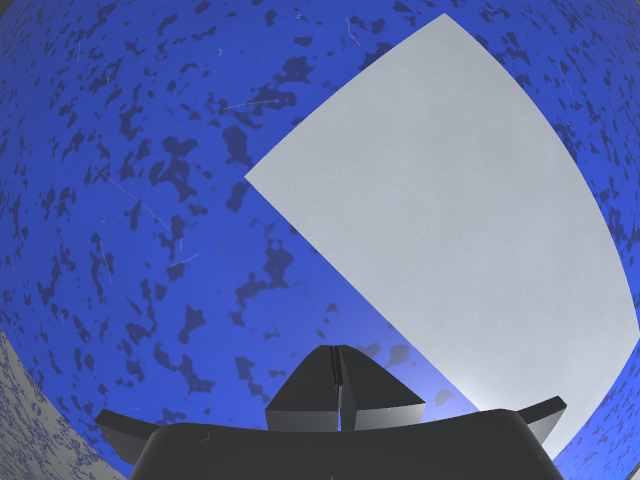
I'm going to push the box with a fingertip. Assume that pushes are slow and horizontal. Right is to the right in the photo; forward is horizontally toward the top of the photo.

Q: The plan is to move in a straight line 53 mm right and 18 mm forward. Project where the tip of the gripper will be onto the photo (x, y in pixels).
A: [462, 307]

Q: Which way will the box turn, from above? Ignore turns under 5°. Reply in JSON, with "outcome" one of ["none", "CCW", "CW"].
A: {"outcome": "none"}

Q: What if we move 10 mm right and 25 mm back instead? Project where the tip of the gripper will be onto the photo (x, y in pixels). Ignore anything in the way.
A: [355, 407]
